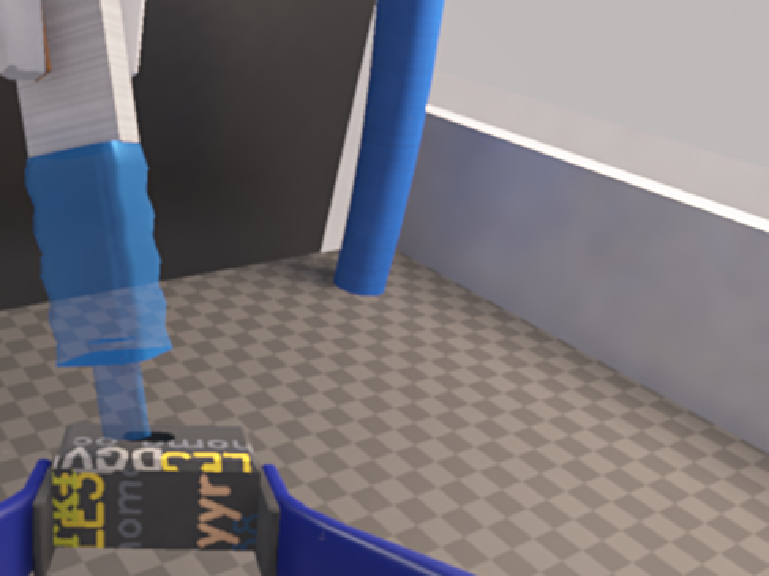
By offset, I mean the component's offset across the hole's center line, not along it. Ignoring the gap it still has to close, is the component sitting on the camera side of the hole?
Yes

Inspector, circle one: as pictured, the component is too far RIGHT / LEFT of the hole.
Left

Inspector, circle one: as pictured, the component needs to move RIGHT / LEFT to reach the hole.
Right

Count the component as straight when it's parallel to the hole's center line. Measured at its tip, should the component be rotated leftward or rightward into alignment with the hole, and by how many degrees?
Leftward, 9°

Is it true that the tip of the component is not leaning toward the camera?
No

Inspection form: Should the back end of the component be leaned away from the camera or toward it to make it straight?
The back end should be leaned 6° toward the camera.
